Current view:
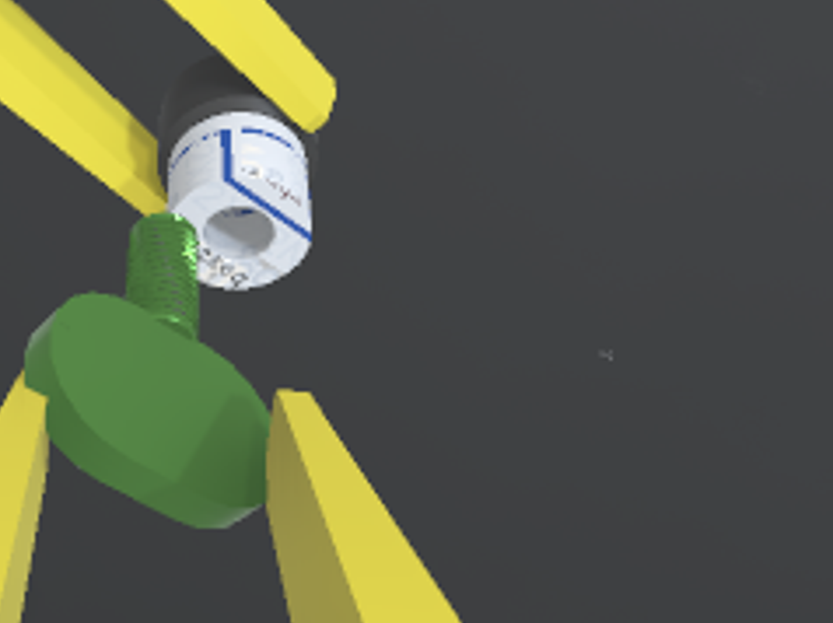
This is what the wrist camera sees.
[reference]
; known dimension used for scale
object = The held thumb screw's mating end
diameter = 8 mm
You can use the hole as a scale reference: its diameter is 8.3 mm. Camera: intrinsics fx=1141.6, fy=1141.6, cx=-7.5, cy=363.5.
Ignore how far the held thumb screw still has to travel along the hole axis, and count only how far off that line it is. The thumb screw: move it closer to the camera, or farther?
Farther
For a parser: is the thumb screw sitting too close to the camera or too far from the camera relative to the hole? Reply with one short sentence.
It is too close to the camera.
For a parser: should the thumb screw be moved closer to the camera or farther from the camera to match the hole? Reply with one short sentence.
It should be moved farther from the camera.
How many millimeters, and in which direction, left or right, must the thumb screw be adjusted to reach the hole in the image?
8.5 mm, right
